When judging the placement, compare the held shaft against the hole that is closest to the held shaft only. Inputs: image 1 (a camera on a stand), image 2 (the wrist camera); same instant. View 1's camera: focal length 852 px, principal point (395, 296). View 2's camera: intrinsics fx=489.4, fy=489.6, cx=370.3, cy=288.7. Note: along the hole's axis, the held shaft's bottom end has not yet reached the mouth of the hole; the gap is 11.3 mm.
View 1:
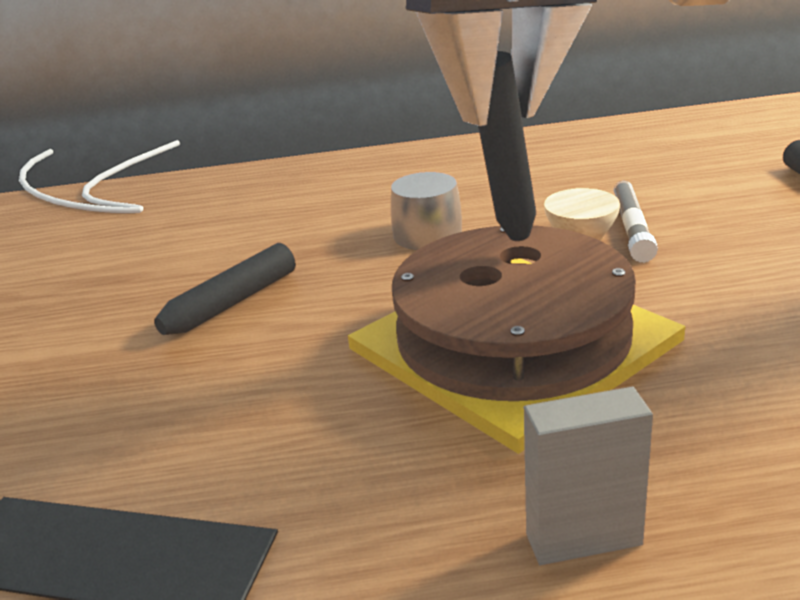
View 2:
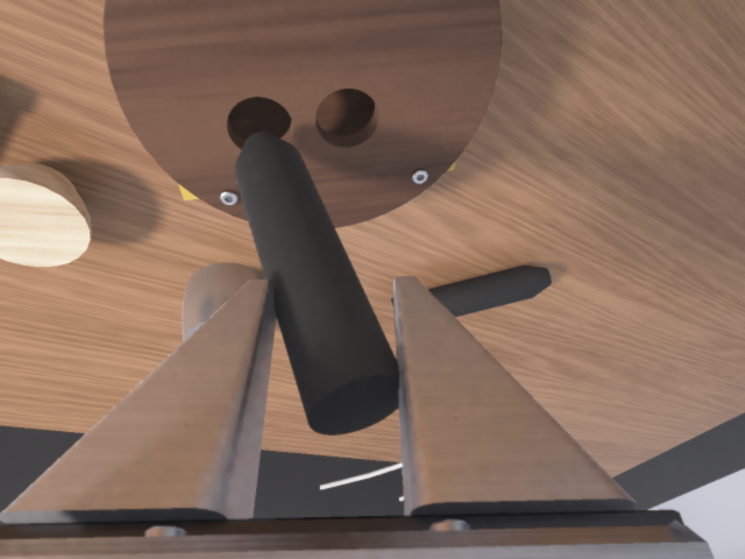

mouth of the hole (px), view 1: (520, 255)
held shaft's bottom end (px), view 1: (519, 235)
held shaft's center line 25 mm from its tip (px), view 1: (512, 192)
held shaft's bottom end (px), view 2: (261, 148)
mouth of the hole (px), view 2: (260, 127)
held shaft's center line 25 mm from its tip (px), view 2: (279, 196)
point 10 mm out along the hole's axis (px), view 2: (261, 145)
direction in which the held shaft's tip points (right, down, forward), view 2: [-0.34, -0.71, 0.62]
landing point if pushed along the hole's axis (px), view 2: (260, 128)
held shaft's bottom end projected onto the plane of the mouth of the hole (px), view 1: (520, 255)

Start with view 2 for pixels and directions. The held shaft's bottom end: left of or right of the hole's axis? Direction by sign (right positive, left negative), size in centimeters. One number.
0.0

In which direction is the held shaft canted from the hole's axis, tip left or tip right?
left

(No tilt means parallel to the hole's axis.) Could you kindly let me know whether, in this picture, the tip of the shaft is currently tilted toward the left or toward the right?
The tip is tilted toward the left.
